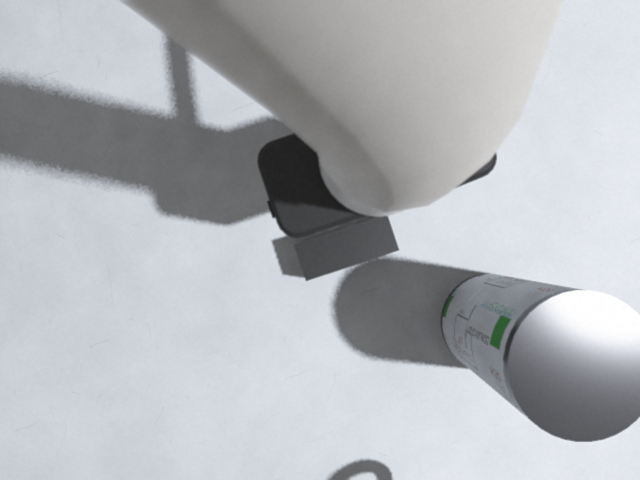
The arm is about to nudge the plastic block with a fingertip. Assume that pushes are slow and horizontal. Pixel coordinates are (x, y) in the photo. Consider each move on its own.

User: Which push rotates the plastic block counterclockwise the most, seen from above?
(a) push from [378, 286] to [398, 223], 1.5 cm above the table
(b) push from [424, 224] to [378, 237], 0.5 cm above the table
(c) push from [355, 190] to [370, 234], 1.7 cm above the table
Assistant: (a)

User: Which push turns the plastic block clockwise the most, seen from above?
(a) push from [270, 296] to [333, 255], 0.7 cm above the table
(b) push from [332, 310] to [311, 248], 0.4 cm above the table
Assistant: (b)

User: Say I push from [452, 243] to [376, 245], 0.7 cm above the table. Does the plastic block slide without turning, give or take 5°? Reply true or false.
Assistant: true

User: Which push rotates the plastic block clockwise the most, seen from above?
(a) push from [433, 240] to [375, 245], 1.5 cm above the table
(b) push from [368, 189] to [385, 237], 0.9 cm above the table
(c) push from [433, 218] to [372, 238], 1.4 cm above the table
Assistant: (b)
